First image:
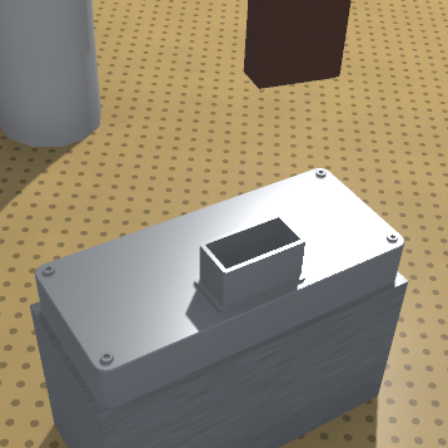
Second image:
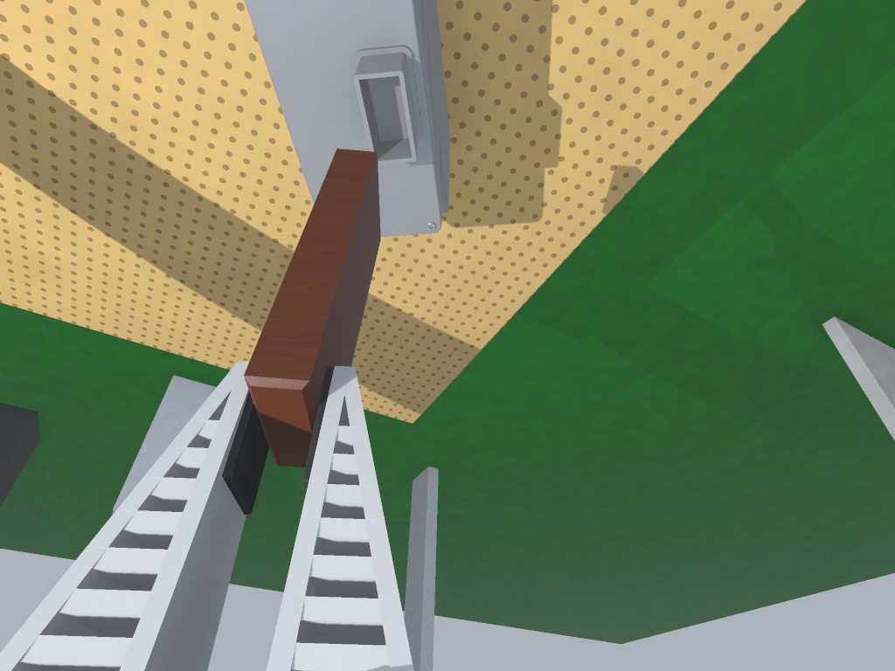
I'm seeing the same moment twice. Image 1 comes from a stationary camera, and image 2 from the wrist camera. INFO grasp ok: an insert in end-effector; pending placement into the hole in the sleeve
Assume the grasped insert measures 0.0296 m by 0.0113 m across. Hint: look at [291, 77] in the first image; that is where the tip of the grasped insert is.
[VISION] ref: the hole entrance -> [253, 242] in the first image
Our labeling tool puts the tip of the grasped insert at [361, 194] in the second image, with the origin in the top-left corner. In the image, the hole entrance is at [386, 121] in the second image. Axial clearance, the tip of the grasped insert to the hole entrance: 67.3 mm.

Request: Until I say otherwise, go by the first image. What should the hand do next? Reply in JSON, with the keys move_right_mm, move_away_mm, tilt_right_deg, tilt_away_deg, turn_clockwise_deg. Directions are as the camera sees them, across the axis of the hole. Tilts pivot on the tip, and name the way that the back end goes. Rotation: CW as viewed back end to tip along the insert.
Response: {"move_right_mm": -8.5, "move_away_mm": -5.9, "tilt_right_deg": -1, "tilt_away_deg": -3, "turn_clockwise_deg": -9}
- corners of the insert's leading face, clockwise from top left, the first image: [248, 76], [322, 65], [334, 78], [259, 89]
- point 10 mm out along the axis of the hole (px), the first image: [254, 221]
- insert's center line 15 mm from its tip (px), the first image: [296, 33]
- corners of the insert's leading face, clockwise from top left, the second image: [342, 150], [373, 153], [377, 233], [349, 231]
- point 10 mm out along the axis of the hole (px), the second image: [384, 133]
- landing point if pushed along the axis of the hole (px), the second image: [382, 95]
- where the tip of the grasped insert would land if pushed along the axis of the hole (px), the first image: [276, 234]
